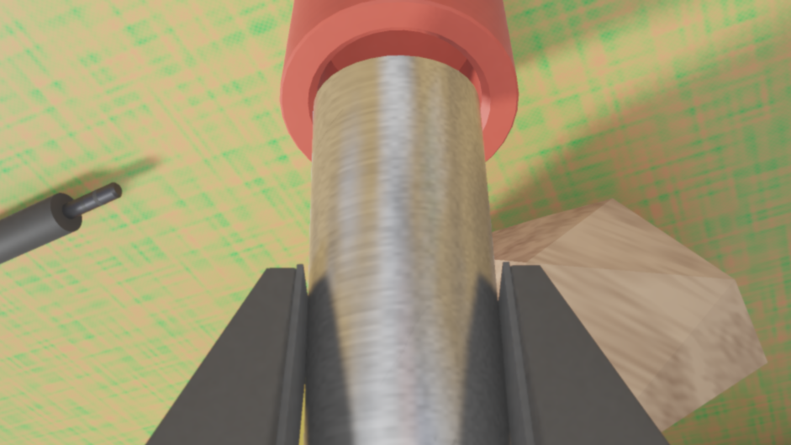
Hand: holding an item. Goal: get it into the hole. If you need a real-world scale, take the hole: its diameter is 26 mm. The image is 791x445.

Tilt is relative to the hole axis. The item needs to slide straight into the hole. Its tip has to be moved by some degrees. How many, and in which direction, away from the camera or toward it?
16.0 degrees, away from the camera.
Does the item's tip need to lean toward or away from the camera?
It needs to lean away from the camera.
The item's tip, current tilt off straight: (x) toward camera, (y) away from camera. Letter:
x
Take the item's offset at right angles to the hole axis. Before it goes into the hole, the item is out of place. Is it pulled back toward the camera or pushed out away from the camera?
Pulled back
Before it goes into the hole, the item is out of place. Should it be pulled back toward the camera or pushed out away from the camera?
Pushed out
